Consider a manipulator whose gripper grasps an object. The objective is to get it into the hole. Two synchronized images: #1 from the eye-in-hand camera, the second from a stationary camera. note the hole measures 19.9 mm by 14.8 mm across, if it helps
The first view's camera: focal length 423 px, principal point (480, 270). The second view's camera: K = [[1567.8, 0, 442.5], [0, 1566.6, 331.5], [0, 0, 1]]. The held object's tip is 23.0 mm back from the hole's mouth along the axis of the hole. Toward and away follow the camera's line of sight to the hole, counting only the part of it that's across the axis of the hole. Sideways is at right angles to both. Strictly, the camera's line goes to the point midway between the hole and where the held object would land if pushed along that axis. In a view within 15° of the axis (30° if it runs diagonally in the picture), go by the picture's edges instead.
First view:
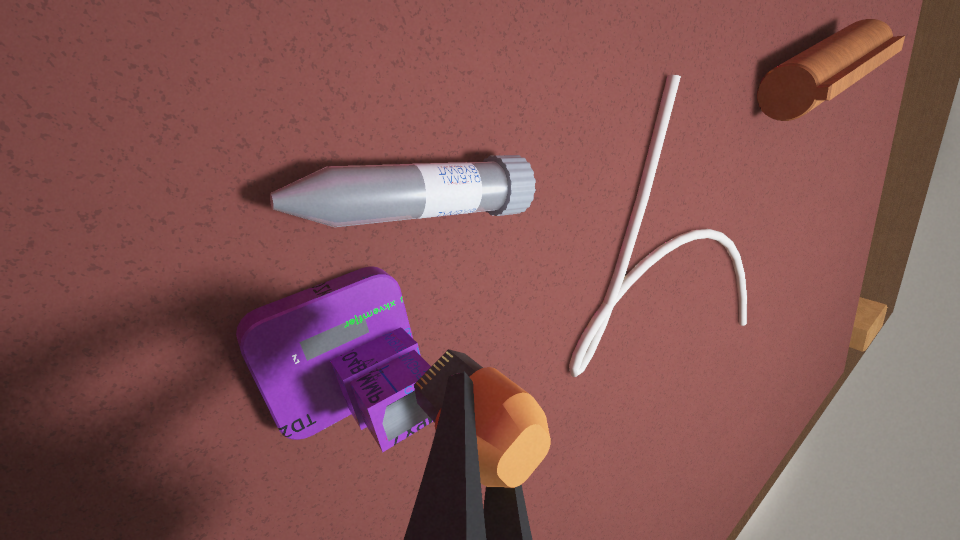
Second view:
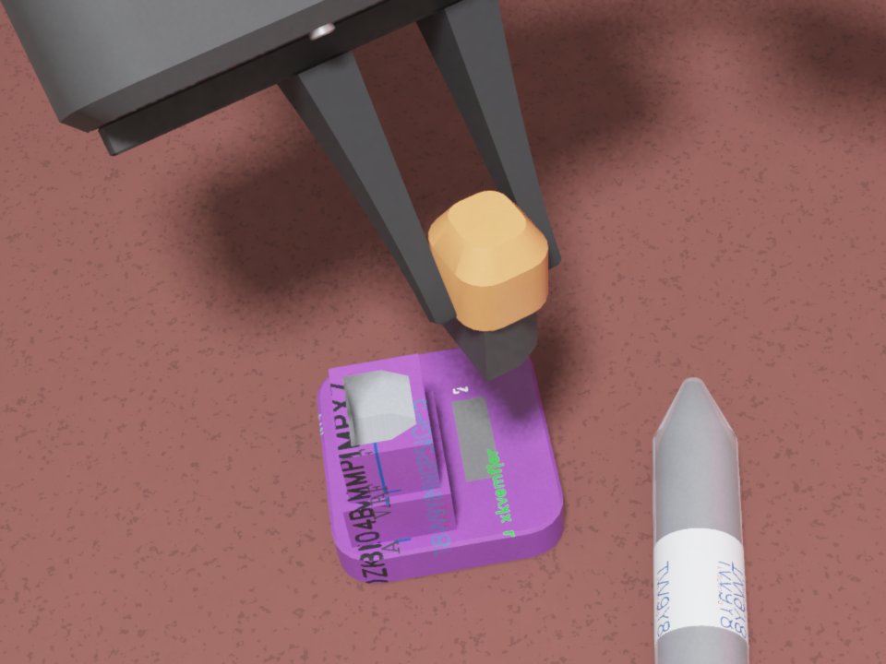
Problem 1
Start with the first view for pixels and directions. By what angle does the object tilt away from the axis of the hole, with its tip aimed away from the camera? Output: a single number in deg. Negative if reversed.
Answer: 2

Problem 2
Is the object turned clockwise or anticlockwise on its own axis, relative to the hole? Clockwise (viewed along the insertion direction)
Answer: anticlockwise

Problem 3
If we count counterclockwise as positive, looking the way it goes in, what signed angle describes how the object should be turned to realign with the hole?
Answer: -22°

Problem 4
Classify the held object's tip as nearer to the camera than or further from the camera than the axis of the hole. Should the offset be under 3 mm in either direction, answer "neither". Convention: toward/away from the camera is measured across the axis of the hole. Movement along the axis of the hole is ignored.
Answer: nearer

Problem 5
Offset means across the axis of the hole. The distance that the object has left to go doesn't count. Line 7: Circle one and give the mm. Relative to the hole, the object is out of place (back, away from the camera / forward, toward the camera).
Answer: Forward, toward the camera, 22.9 mm
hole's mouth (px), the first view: (409, 411)
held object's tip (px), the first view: (443, 379)
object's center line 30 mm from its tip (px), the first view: (508, 440)
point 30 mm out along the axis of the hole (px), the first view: (454, 468)
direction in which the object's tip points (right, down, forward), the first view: [-0.57, -0.26, 0.78]
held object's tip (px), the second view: (491, 338)
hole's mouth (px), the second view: (379, 405)
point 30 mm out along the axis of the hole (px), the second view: (361, 318)
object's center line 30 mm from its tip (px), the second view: (487, 240)
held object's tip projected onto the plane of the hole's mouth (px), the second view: (499, 405)
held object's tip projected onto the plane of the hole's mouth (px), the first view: (408, 344)

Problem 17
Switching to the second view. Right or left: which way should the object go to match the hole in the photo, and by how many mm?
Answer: Left, 26.3 mm

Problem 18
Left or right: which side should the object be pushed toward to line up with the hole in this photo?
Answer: left
